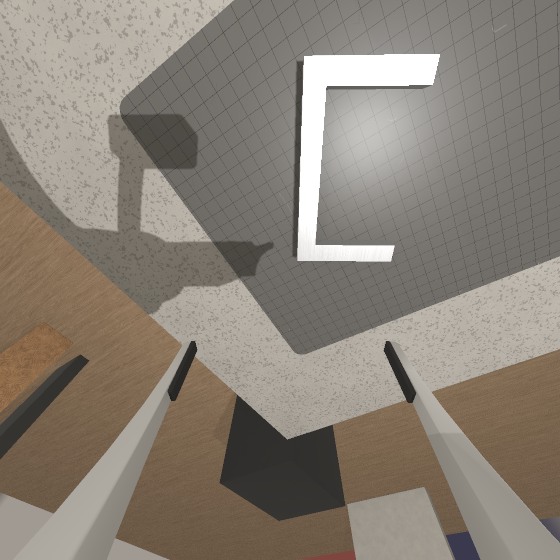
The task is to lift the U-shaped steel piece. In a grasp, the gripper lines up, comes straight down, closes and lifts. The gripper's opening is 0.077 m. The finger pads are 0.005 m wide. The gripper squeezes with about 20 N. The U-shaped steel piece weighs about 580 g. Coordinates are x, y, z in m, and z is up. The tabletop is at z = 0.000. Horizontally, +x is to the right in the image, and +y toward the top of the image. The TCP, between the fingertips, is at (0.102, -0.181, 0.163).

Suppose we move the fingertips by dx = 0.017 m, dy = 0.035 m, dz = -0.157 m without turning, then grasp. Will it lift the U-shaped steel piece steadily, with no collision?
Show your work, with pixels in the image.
Open fingertips: (264, 191) and (351, 189)
Their height above the table: 0.006 m
Way in: clear.
The fingers overlap it by 0.008 m from their tips.
Width at the pads: 0.016 m
Once gripped, the pads press on it head-on.
Weight: about 580 g
Center of mass: (335, 175), 0.026 m horizontally from the middle of where it's gripped
The pads can hold that.
Answer: Yes.
